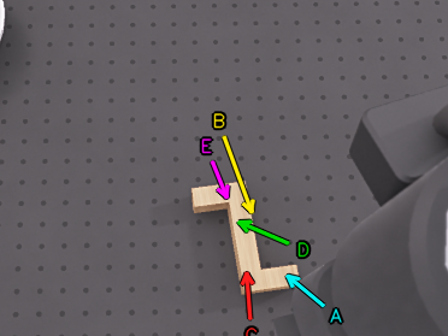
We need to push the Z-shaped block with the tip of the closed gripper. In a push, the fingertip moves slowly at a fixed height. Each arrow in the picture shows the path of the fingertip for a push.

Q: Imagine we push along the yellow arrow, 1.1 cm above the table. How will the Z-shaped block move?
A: It slides, and turns clockwise by about 5° (seen from above).
